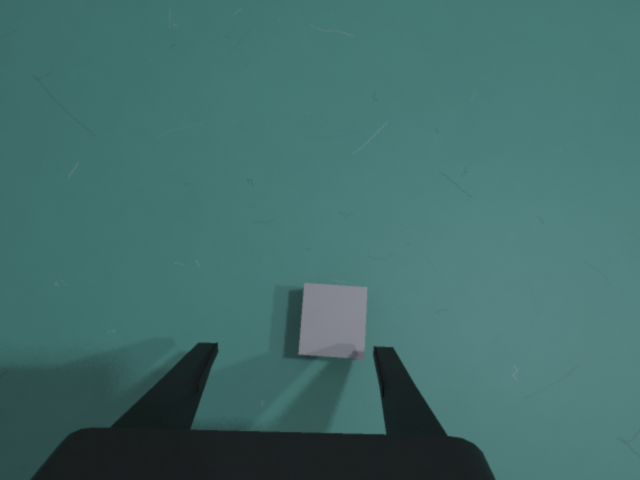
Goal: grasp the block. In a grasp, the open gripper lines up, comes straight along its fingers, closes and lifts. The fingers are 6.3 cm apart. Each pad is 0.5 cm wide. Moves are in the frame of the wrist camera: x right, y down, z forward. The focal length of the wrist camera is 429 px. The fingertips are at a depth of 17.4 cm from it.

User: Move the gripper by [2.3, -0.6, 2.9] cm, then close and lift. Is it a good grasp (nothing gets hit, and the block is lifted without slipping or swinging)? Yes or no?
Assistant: Yes
